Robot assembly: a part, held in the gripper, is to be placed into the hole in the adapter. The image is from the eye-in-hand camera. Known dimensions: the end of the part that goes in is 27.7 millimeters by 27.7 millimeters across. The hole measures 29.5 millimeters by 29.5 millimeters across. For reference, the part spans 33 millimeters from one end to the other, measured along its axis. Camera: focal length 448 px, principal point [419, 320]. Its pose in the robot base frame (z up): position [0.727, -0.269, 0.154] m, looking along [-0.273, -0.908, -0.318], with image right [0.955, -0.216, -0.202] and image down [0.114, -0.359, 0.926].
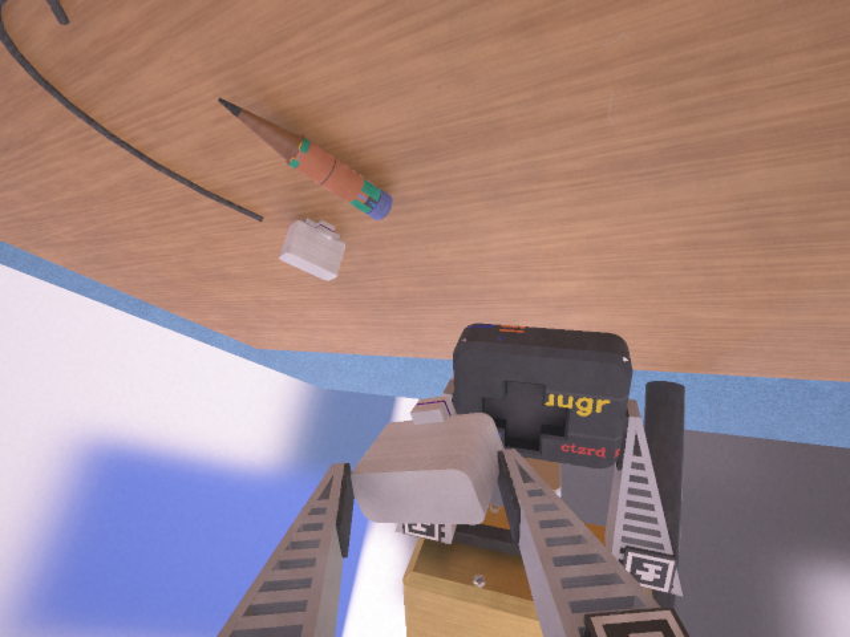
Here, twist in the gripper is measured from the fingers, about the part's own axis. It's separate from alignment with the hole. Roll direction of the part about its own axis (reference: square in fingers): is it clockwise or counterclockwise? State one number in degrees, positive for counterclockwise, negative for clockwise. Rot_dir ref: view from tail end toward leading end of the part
19

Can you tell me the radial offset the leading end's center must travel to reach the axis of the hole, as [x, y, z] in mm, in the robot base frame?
[23.7, -0.9, 0.8]

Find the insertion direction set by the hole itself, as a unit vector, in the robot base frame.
[0.00, -0.67, -0.74]

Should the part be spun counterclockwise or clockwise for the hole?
Clockwise

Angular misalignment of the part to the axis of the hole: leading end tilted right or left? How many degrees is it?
right, 5°

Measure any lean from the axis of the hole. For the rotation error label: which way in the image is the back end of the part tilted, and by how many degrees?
Left, 5°

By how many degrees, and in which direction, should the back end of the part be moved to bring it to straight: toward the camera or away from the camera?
2°, away from the camera

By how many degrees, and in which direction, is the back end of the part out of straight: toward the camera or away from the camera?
2°, toward the camera

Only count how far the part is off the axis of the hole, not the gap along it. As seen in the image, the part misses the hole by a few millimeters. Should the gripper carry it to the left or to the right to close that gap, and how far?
To the right, 23.6 mm

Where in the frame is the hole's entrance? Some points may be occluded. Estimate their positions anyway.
[522, 418]

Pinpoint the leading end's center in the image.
[448, 429]

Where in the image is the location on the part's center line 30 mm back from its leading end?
[415, 491]

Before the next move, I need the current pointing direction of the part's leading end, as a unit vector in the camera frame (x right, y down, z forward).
[0.37, -0.39, 0.84]

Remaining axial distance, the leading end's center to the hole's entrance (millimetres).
13.9 mm

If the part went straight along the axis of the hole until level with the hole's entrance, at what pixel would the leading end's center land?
[457, 405]
